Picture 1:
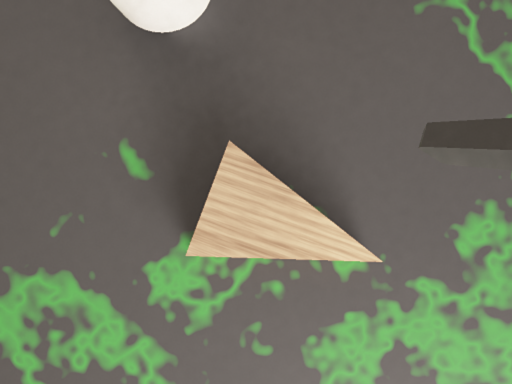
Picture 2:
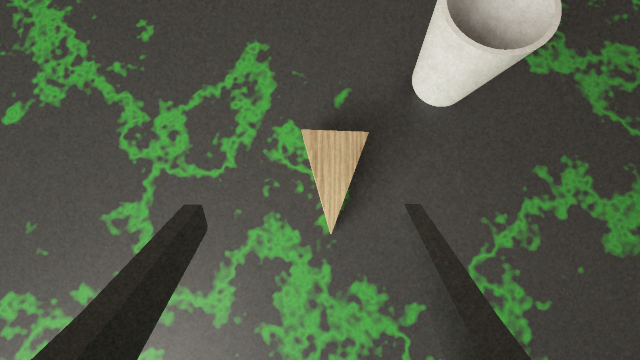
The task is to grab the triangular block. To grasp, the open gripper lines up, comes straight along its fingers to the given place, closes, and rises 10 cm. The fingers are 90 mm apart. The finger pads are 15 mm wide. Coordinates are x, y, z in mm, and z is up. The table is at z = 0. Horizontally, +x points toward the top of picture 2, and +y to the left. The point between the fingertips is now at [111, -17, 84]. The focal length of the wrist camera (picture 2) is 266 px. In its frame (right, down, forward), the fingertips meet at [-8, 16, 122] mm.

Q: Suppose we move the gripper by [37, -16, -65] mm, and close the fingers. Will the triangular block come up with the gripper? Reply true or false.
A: true
